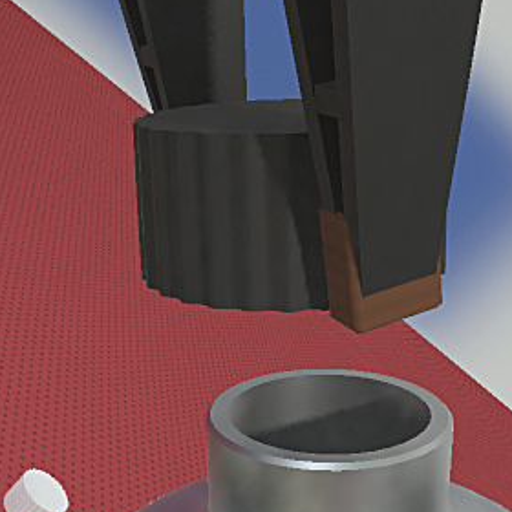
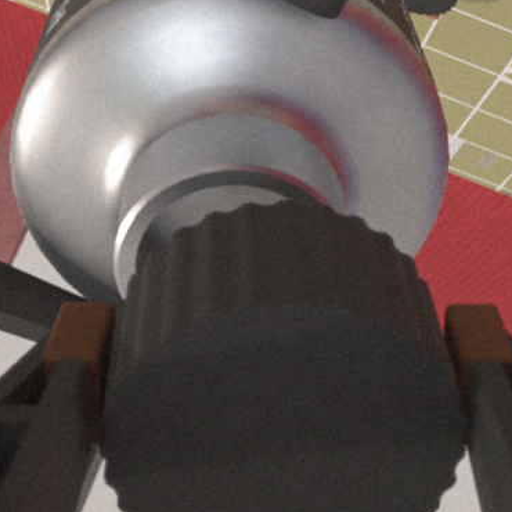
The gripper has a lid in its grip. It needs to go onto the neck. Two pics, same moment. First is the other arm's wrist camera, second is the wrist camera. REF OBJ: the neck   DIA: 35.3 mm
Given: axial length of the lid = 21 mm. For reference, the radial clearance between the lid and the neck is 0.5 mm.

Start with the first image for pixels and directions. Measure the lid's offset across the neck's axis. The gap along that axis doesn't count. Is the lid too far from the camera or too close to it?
Too far from the camera, by 3 mm.
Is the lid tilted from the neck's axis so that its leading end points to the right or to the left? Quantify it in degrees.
2 degrees right
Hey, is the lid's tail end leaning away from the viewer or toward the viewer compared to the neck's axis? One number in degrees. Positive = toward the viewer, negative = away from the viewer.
1
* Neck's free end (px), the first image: (329, 410)
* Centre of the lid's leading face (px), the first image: (293, 265)
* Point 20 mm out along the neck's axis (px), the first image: (332, 273)
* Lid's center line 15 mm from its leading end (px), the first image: (291, 158)
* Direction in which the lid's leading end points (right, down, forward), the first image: [-0.01, 0.93, 0.37]
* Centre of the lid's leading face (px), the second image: (276, 339)
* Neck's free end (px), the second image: (233, 269)
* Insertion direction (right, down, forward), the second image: [-0.05, -0.54, 0.84]
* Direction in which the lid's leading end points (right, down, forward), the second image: [-0.06, -0.51, 0.86]
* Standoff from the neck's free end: 20 mm
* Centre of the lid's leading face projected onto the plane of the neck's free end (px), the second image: (270, 251)
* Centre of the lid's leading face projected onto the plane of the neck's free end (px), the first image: (292, 401)
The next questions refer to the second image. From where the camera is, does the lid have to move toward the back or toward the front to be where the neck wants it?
back
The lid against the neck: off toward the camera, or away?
toward the camera
